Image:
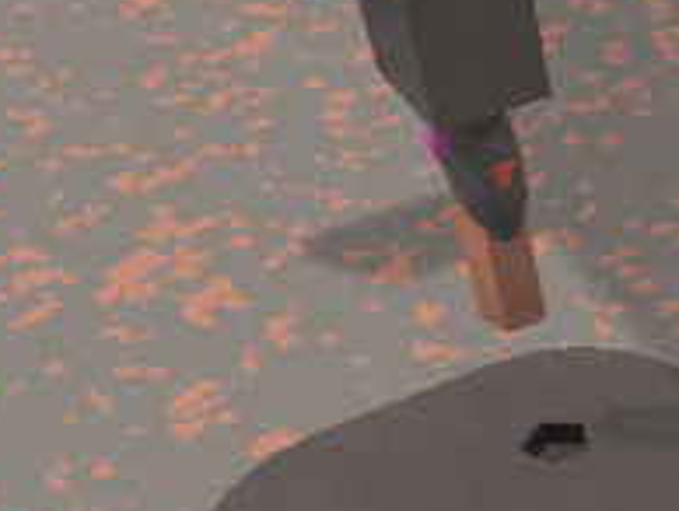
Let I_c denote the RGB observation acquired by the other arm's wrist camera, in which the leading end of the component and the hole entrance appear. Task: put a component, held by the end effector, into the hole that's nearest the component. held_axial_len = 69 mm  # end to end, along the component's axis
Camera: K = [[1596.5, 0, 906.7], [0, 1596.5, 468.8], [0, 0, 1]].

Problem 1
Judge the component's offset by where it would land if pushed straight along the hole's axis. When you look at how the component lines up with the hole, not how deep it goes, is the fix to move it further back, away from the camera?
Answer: No
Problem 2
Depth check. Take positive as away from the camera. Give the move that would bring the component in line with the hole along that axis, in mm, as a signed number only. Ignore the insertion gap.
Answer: -3.5
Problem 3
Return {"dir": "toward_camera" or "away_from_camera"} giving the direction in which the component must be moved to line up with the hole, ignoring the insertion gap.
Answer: {"dir": "toward_camera"}
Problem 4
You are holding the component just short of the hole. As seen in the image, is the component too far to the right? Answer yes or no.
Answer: No
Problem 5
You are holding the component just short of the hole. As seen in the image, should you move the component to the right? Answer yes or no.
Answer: Yes
